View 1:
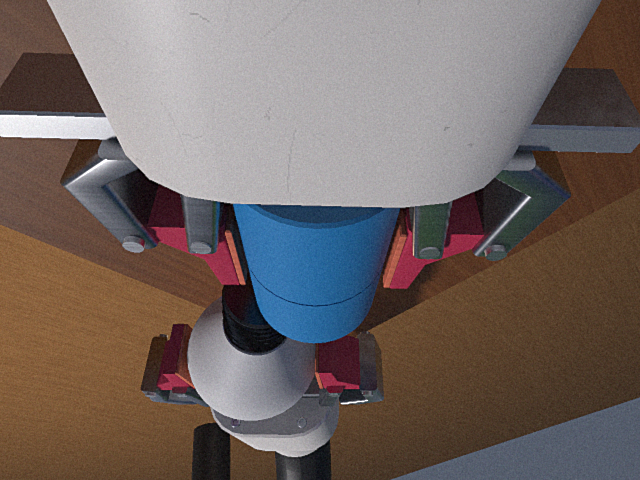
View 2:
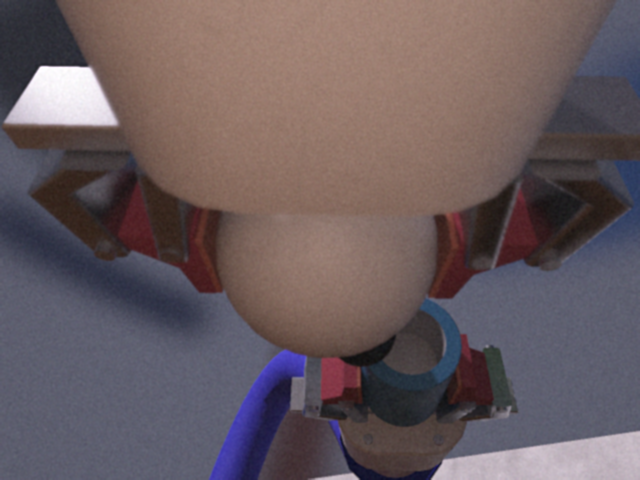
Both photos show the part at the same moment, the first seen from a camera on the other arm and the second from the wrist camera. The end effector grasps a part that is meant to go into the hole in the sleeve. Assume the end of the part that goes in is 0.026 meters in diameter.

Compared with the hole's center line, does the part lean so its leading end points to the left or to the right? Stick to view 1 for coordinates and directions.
Right
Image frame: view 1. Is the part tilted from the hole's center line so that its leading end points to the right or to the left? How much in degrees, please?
Right, 8°
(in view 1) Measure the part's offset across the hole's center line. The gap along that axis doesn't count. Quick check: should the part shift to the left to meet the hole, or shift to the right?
It should shift to the right.
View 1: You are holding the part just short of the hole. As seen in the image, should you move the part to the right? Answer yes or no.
Yes
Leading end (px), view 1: [260, 291]
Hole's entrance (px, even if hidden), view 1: [314, 286]
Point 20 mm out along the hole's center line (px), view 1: [314, 311]
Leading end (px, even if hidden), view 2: [362, 334]
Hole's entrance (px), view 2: [409, 339]
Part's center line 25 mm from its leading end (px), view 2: [350, 304]
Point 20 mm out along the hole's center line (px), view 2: [413, 316]
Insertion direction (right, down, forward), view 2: [0.10, 0.57, 0.82]
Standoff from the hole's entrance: 3.9 mm
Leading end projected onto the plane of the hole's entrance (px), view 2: [362, 338]
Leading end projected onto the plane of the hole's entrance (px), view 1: [259, 286]
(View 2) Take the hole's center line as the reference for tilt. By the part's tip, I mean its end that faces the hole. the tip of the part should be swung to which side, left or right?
left
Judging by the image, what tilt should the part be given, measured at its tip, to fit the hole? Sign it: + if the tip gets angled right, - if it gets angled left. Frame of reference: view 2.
-8°
